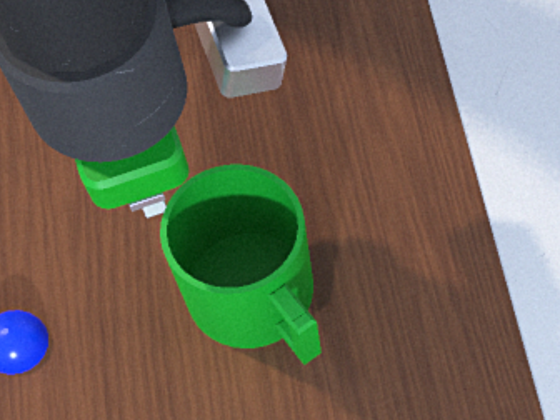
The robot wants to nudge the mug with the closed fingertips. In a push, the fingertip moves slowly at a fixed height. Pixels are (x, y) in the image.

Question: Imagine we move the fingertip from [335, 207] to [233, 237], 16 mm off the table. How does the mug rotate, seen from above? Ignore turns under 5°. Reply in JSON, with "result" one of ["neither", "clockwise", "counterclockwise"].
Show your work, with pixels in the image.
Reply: In the image, it goes mostly left.
The center of mass is at [248, 271]. Projected to the push's height, it's at [252, 285].
The push's line passes above the center of mass.
Pushing left, above the center of mass, turns it counterclockwise.
Answer: {"result": "counterclockwise"}
